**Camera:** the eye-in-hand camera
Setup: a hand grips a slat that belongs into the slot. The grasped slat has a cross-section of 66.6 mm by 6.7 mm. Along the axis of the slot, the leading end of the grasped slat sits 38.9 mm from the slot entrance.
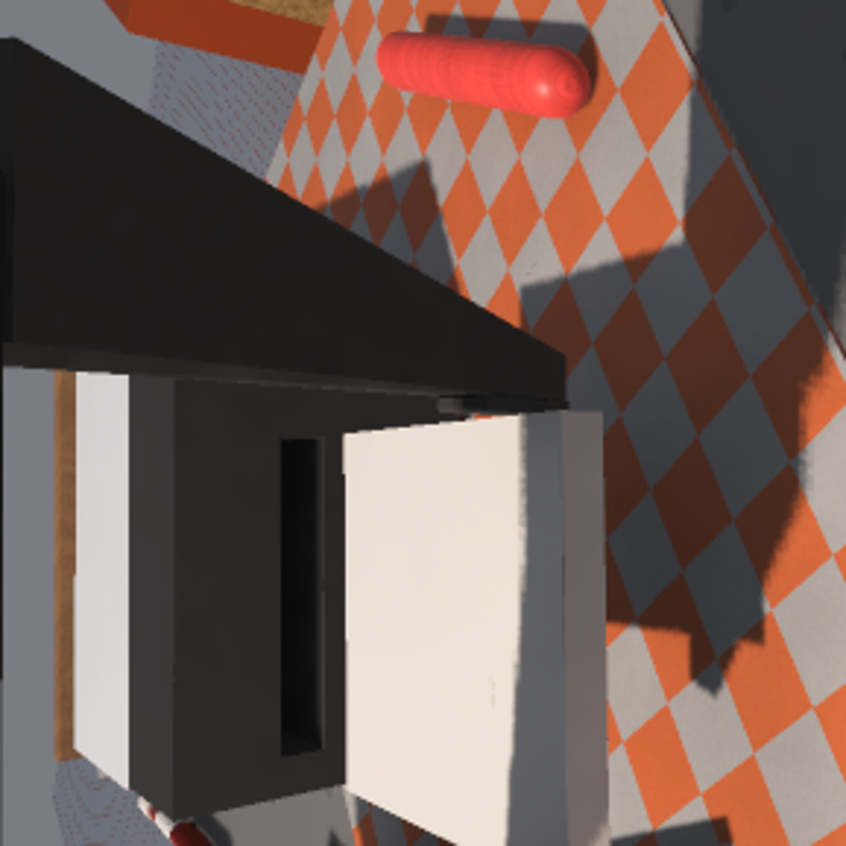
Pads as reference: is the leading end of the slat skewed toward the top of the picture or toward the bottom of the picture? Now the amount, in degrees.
down, 1°

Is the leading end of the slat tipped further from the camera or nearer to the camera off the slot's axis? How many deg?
0°

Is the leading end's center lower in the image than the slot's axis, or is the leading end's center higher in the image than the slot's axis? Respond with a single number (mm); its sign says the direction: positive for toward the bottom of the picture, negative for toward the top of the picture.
0.6

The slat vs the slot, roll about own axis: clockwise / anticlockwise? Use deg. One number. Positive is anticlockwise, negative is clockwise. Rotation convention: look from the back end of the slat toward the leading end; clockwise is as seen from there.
0

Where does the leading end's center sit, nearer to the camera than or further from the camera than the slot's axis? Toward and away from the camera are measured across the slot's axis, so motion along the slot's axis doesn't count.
nearer

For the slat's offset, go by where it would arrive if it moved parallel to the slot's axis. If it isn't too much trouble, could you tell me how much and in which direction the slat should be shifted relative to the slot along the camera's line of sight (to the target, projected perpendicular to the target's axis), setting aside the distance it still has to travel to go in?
2.0 mm away from the camera
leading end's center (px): (364,609)
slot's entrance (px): (302,594)
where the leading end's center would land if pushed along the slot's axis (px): (292,595)
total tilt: 1°
